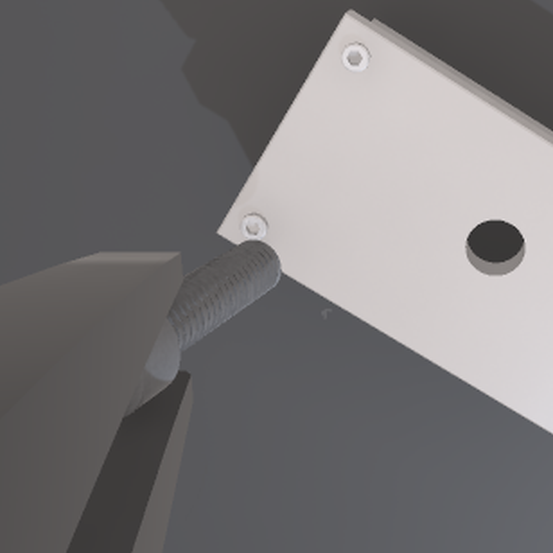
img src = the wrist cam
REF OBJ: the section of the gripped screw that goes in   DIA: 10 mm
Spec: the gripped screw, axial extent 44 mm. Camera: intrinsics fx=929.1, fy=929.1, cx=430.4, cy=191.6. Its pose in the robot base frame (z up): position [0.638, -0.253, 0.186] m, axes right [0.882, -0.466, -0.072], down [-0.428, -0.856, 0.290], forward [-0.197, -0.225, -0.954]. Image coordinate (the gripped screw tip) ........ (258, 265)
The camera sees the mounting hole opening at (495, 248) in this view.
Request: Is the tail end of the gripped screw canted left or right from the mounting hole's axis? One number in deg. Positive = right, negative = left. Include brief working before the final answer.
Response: Tip at (258, 265)
20 mm back along its center line: (193, 306)
If it were straight, that would be at (226, 311)
The difference has a component of 33.9 px left
At about 6.39 px/mm, that's 33.9 / 6.39 = 5.3 mm
Its tail end leans asin(5.3 / 20) = 15° that way, so its tip points right
=> -15

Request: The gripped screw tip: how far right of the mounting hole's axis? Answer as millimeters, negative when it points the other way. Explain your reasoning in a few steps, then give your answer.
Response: Tip at (258, 265), mounting hole at (495, 248)
Gap along the axis ≈ 10.6 mm
Pushed straight in, it lands at (272, 244)
Its miss has a component of 211.8 px left
Scale that way ≈ 5.36 px/mm
Offset = 211.8 / 5.36 = 39.5 mm
=> -39.5

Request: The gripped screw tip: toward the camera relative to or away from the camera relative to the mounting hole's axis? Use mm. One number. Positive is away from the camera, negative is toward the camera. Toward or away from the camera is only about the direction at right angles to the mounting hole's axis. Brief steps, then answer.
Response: Tip at (258, 265), mounting hole at (495, 248)
Gap along the axis ≈ 10.6 mm
Pushed straight in, it lands at (272, 244)
Its miss has a component of 70.1 px away from the camera
Scale that way ≈ 5.0 px/mm
Offset = 70.1 / 5.0 = 14.0 mm
=> 14.0

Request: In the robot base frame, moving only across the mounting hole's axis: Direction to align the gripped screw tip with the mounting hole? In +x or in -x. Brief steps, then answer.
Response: Move right ≈ 39.5 mm, along [0.68, -0.73, 0.00]
Move away from the camera ≈ -14.0 mm, along [-0.73, -0.68, 0.00]
x: 39.5 × 0.68 + -14.0 × -0.73 = 37.1 mm
=> +x

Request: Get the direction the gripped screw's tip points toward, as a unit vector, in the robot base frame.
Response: [0.23, -0.15, -0.96]

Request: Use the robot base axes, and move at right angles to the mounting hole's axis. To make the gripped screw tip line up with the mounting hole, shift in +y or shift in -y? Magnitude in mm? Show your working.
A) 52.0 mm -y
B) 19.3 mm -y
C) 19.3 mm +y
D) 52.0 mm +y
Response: Move right ≈ 39.5 mm, along [0.68, -0.73, 0.00]
Move away from the camera ≈ -14.0 mm, along [-0.73, -0.68, 0.00]
y: 39.5 × -0.73 + -14.0 × -0.68 = -19.3 mm
=> B

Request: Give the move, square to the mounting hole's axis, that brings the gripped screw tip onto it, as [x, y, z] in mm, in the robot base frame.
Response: [37.2, -19.2, 0.0]
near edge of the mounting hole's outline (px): (505, 221)
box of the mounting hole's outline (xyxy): [465, 219, 525, 275]
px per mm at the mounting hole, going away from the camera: 5.1
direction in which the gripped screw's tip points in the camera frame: [0.34, -0.25, 0.91]
